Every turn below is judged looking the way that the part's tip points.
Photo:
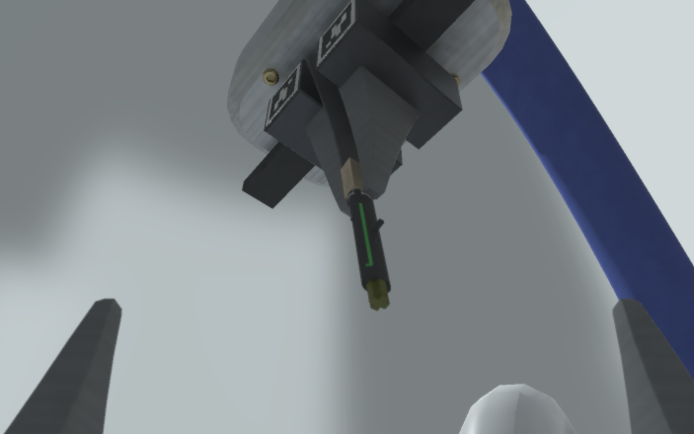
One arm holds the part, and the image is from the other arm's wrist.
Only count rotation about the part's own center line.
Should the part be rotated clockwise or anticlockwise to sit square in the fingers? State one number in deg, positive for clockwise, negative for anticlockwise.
-6

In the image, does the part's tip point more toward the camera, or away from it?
Toward
